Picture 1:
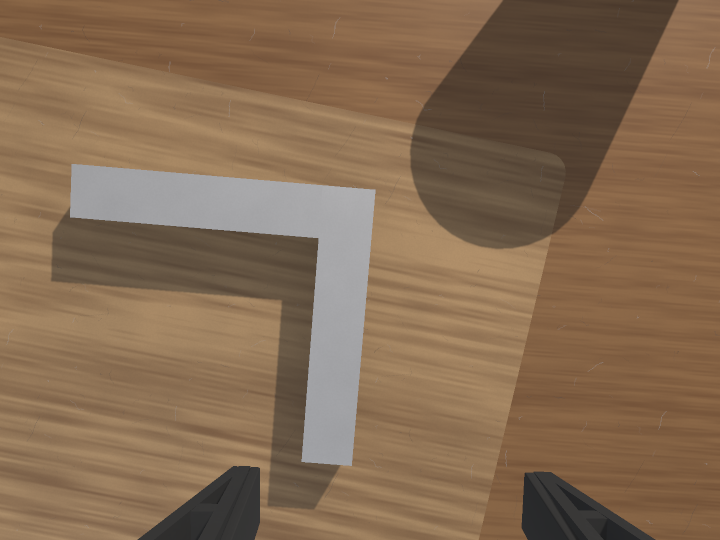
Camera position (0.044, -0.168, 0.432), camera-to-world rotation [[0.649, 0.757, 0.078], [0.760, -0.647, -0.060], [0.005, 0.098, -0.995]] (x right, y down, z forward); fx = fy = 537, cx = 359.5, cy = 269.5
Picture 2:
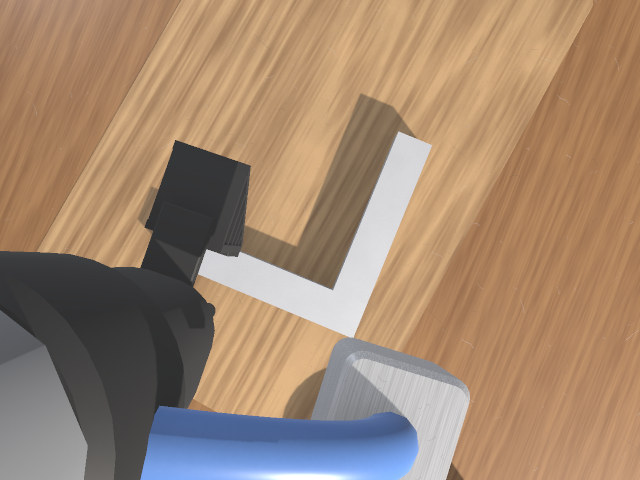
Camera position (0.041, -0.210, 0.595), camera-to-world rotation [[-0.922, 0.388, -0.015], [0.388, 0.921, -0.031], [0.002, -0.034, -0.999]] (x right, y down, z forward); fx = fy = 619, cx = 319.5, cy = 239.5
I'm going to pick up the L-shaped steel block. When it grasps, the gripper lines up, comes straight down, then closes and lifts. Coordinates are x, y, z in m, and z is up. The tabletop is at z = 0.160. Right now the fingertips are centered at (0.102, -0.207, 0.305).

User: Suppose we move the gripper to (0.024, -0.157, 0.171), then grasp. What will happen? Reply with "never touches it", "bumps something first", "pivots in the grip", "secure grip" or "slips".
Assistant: bumps something first

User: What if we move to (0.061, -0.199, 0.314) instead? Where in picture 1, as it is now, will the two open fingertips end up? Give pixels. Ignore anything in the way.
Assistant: (155, 360) and (444, 366)
